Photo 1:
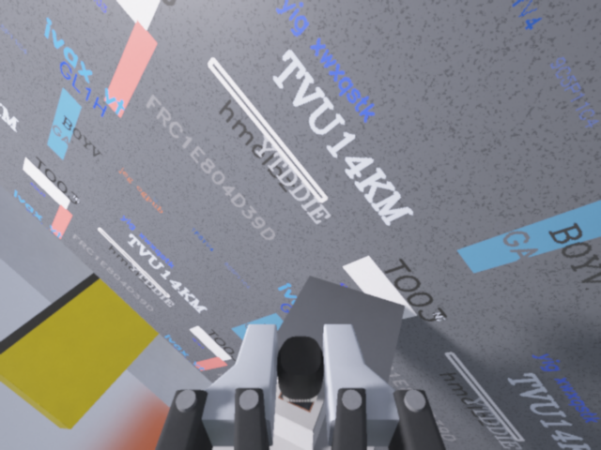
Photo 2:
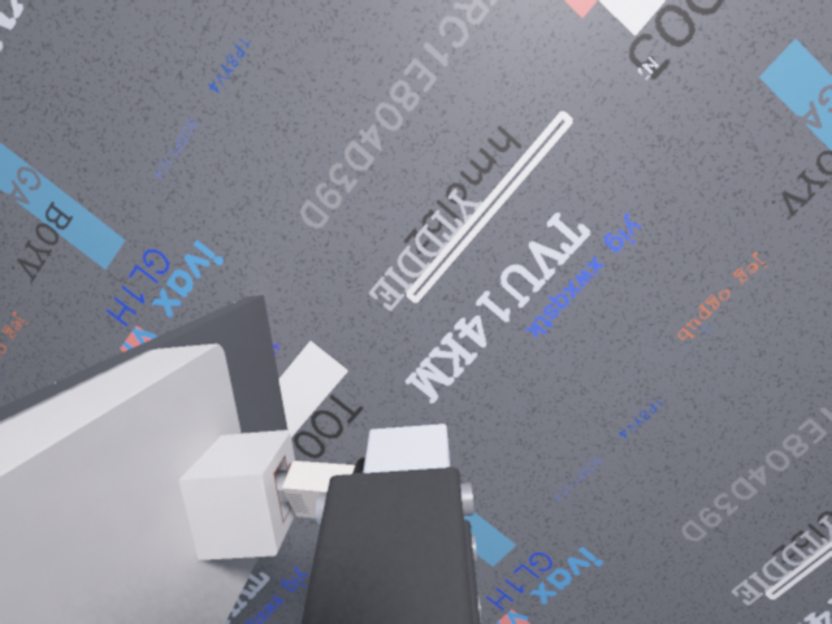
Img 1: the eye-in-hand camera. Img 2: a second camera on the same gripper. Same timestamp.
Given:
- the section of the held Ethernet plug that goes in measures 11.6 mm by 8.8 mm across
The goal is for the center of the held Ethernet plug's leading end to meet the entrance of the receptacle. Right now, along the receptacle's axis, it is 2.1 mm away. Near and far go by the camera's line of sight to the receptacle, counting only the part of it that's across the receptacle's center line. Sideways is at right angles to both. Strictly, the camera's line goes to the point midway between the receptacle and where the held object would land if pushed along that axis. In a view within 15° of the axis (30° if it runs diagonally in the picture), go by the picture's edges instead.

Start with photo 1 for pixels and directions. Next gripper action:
Tilt the held Ethernet plug's tail end 9° further from the camera, pivoting on its tip. Roll it 24° clockwise, as seen from its tail end. Move the held Ethernet plug 0.7 mm to the left. Then push it straight in.
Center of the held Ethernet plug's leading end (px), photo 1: (299, 391)
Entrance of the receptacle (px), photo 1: (298, 395)
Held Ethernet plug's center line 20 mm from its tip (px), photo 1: (300, 370)
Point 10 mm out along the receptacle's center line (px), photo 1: (298, 381)
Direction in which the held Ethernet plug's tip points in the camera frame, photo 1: [-0.01, 0.71, 0.71]
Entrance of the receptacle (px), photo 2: (284, 488)
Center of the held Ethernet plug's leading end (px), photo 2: (294, 488)
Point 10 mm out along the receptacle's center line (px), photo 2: (326, 485)
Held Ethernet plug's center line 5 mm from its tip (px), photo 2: (314, 490)
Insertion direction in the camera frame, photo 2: [-0.99, 0.09, 0.07]
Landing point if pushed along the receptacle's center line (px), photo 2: (285, 489)
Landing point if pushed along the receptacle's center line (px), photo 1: (299, 394)

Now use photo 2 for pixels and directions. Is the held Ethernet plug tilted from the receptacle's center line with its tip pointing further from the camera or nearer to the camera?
Further

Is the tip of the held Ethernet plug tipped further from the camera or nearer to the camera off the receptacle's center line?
Further
